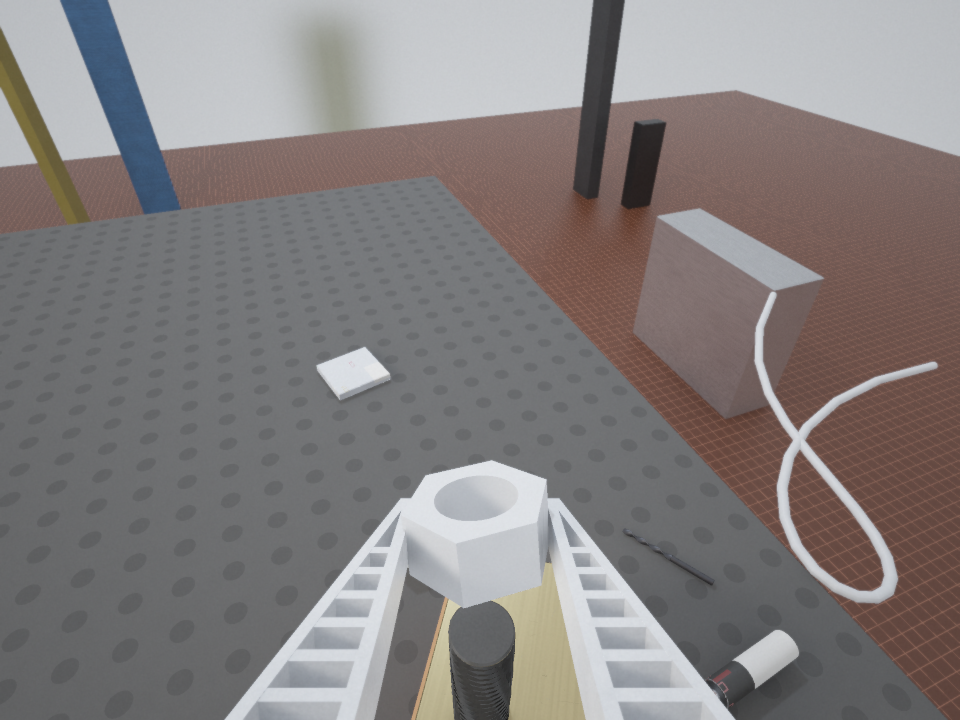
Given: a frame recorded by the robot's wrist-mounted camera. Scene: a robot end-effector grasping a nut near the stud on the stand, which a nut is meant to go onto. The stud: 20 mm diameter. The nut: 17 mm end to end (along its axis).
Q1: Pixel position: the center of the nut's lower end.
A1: (482, 556)
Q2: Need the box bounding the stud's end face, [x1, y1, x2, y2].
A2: [450, 600, 513, 663]
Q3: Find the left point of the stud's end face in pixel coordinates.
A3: (450, 630)
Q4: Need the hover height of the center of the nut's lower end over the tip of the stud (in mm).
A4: 34 mm
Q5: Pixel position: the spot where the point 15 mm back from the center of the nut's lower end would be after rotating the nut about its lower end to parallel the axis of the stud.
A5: (482, 519)
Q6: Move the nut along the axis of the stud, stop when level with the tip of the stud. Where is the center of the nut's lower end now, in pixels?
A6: (482, 623)
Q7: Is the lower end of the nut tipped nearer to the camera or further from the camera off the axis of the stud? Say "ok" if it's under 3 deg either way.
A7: nearer
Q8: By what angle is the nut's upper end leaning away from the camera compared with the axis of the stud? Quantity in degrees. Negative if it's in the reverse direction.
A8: 21
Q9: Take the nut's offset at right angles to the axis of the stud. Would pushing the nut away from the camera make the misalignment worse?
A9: Yes
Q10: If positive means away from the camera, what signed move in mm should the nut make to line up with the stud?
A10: -2 mm
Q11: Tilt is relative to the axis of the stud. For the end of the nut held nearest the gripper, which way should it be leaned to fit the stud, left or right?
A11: right
